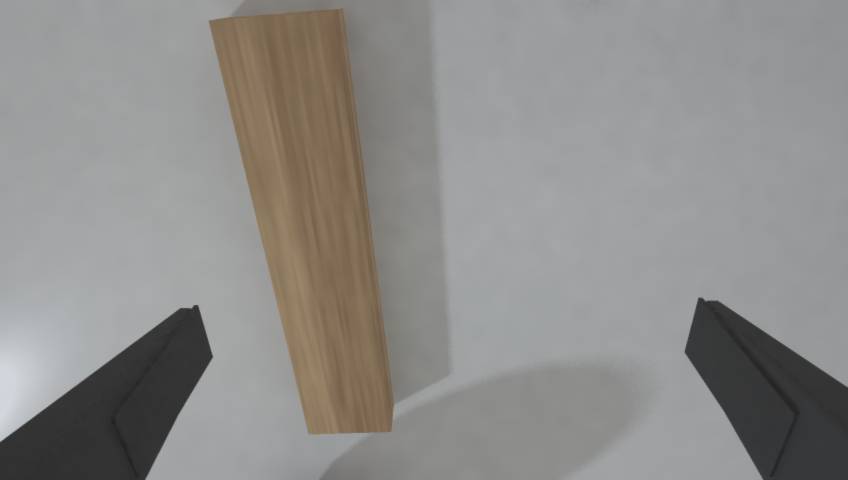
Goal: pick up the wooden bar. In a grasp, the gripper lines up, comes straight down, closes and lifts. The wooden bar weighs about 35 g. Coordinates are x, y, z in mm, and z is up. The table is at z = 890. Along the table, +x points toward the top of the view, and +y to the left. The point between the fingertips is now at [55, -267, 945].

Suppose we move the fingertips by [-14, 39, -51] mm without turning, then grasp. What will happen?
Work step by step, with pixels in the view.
Open fingertips: [160, 267] and [486, 261]
Their height above the table: 4 mm
Way in: clear.
The fingers overlap it by 10 mm from their tips.
Width at the pads: 30 mm
Once gripped, the pads press on it head-on.
Weight: about 35 g
Center of mass: [322, 257], 4 mm horizontally from the middle of where it's gripped
The pads can hold that.
Answer: It's held firmly, and lifts cleanly.

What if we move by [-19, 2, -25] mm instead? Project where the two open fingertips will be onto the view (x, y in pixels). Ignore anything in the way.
[246, 330] and [625, 325]

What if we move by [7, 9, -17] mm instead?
[192, 266] and [628, 258]

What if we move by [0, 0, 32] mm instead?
[129, 447] and [778, 444]

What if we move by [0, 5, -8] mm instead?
[201, 308] and [654, 301]

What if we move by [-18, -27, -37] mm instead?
[354, 307] and [712, 302]

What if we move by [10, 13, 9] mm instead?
[114, 316] and [656, 309]

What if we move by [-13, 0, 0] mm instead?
[217, 376] and [676, 371]
